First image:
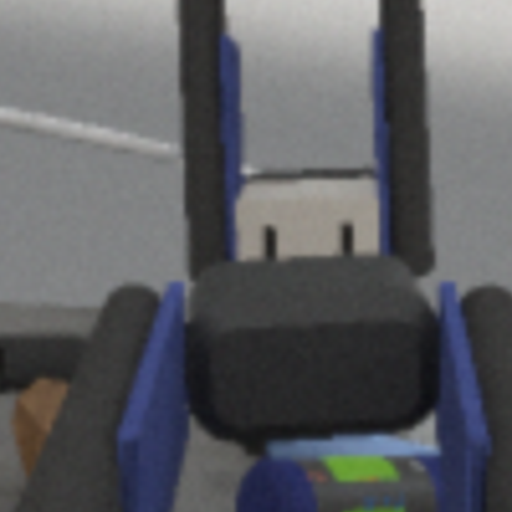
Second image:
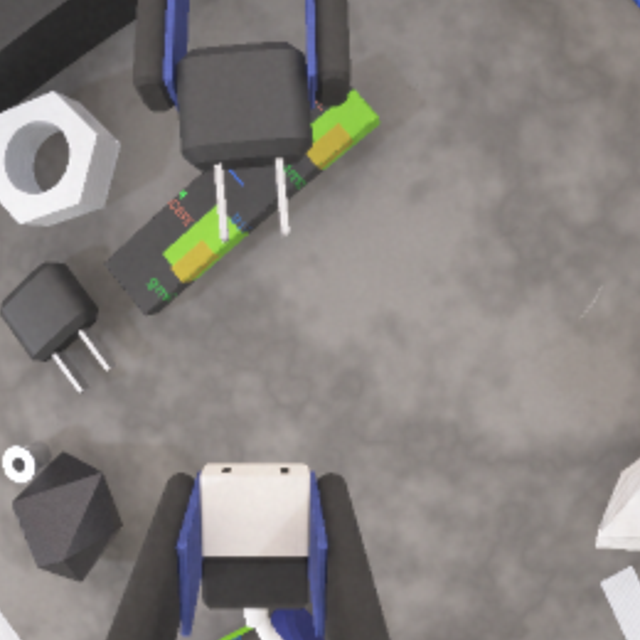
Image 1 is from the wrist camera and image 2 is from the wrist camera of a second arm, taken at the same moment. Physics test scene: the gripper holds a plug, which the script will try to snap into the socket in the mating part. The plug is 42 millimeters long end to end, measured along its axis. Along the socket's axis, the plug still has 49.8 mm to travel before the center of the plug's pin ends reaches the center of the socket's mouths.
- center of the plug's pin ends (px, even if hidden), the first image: (296, 290)
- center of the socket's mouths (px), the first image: (308, 244)
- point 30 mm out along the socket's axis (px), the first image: (303, 287)
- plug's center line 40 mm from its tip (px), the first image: (314, 369)
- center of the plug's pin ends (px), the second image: (255, 238)
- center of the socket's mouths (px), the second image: (255, 470)
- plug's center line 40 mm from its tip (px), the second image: (240, 60)
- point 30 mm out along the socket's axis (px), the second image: (255, 332)
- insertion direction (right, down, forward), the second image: [0.00, 1.00, 0.08]
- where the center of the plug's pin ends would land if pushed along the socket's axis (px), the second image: (255, 473)
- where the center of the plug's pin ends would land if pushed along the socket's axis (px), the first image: (307, 218)

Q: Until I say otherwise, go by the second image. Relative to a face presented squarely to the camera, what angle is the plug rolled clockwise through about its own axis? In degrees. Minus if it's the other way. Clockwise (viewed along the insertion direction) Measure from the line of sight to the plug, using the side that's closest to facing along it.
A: 1

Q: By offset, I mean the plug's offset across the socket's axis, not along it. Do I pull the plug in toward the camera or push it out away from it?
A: Push it out away from the camera, 4.3 mm.

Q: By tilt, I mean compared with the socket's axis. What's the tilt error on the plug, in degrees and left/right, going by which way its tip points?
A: 5° right

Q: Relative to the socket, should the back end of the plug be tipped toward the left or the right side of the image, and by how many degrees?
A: Toward the right side, 5 degrees

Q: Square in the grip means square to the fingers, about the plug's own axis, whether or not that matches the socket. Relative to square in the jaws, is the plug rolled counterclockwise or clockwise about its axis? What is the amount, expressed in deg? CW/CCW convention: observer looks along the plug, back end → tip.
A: counterclockwise, 3°
